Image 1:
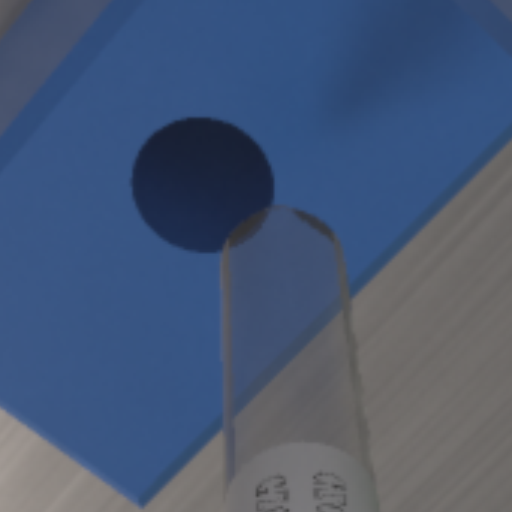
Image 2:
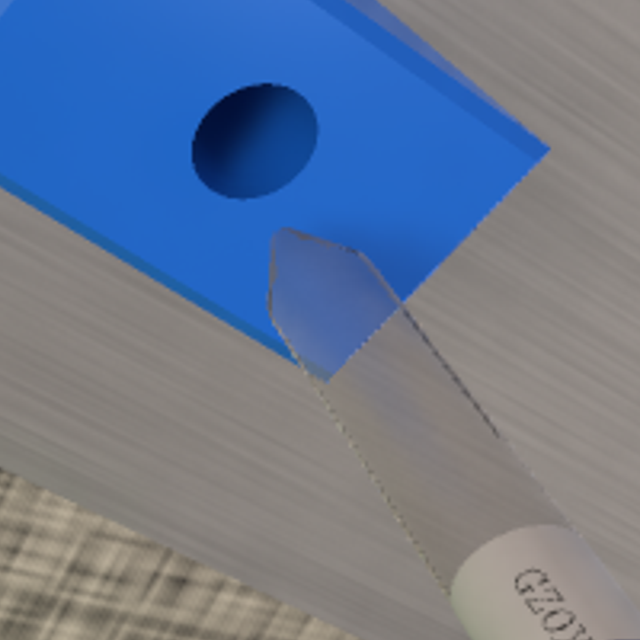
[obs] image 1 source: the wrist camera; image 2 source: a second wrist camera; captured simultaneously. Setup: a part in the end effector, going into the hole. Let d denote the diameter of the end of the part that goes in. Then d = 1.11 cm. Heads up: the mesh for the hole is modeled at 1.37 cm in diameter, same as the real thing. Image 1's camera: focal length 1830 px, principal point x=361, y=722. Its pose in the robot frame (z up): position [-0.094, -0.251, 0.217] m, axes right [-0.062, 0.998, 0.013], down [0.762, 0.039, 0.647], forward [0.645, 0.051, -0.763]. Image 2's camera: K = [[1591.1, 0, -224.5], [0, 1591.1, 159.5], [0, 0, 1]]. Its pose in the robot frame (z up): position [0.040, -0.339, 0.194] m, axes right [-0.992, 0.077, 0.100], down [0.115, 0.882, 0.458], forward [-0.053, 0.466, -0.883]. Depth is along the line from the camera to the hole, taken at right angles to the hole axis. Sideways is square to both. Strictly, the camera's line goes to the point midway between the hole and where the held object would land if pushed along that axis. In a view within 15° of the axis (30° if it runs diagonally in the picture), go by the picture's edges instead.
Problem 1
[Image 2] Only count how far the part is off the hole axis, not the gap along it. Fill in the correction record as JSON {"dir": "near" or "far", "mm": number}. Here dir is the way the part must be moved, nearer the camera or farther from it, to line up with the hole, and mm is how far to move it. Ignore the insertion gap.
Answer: {"dir": "near", "mm": 6}
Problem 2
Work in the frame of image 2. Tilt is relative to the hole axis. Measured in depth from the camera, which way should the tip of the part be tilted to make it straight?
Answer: Away from the camera
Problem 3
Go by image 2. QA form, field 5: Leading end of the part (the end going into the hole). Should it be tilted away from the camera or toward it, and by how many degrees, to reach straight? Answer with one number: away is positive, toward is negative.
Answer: 3°
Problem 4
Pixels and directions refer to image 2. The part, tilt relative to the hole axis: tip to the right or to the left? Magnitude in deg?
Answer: right, 2 degrees
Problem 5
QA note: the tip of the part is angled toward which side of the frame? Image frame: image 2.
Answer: Right
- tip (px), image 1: x=279, y=218
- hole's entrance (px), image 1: x=203, y=186
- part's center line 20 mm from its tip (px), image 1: x=287, y=321
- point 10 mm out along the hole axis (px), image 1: x=197, y=232
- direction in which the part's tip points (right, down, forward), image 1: [-0.07, -0.65, 0.76]
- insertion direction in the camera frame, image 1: [-0.01, -0.65, 0.76]
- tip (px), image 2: x=283, y=238
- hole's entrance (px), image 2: x=254, y=142
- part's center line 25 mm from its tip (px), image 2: x=389, y=390
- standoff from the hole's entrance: 8 mm
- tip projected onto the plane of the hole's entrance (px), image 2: x=257, y=203
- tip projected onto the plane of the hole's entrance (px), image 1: x=280, y=183
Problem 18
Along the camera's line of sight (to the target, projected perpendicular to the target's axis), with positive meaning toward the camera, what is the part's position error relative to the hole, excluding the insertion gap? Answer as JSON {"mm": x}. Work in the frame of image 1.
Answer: {"mm": 1}
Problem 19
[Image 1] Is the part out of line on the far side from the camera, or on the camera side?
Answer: On the camera side, 1 mm.
